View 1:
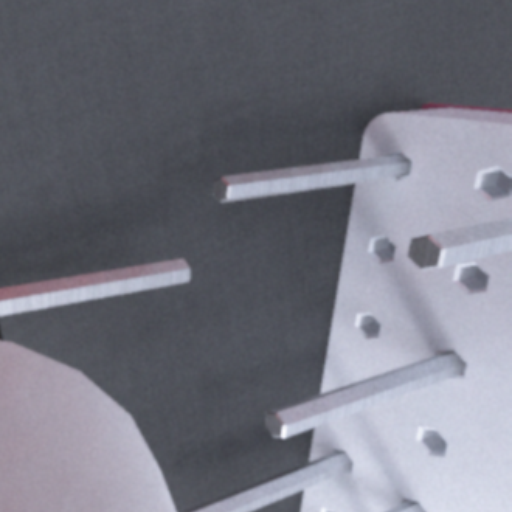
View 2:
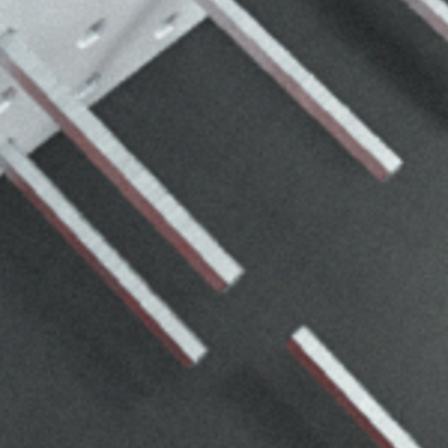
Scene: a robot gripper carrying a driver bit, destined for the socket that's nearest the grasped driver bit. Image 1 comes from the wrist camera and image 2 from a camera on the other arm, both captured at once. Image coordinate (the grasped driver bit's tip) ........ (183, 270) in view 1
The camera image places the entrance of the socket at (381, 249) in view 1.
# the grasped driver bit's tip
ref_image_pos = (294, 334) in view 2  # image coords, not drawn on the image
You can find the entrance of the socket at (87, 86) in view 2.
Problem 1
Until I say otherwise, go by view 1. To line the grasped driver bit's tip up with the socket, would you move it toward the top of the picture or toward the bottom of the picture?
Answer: down
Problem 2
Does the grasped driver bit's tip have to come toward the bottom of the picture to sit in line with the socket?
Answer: yes
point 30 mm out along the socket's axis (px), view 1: (316, 263)
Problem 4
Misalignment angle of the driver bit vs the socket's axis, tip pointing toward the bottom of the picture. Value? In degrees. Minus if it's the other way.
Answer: 1
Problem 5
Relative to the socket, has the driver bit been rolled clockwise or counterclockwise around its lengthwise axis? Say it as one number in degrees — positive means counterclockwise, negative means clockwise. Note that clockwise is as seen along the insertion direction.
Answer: 0
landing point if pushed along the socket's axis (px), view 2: (68, 101)
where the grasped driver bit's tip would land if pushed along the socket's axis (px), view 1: (385, 231)
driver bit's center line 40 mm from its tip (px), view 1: (49, 293)
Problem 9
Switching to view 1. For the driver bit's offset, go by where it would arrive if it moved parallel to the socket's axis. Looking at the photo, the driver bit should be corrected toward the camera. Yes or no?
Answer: No
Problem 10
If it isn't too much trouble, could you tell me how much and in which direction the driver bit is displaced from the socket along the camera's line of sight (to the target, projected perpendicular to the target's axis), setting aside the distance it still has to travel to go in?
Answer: 3 mm toward the camera
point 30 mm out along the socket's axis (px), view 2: (167, 168)
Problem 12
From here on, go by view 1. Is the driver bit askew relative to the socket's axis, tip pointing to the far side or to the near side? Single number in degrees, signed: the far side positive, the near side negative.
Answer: -2
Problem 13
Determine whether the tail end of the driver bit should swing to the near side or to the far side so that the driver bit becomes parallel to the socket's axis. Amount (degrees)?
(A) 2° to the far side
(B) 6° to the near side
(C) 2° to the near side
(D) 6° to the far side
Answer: C
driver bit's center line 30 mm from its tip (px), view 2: (384, 430)
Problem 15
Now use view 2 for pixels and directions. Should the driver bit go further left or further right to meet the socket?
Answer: right
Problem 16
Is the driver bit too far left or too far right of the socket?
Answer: left
